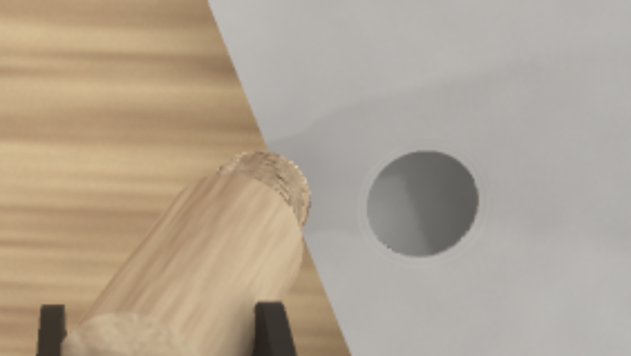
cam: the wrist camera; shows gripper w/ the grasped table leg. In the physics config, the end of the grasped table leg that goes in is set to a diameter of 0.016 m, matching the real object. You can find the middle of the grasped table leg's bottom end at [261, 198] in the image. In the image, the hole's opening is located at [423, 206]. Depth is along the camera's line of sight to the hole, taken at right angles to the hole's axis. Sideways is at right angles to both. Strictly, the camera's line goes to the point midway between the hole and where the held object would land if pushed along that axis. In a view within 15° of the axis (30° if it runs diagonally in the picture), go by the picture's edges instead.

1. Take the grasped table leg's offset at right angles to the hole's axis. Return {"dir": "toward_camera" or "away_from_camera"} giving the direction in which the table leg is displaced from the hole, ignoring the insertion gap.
{"dir": "toward_camera"}
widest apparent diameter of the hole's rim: 114 px
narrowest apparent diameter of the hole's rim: 104 px
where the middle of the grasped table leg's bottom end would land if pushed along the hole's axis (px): [260, 195]
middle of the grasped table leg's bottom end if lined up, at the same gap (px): [425, 209]
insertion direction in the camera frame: [0.07, -0.37, 0.92]
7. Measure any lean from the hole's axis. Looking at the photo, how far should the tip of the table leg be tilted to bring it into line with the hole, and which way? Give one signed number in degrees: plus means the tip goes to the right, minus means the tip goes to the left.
-12°
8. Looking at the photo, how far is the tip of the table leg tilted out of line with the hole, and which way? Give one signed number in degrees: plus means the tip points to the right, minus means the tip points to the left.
12°
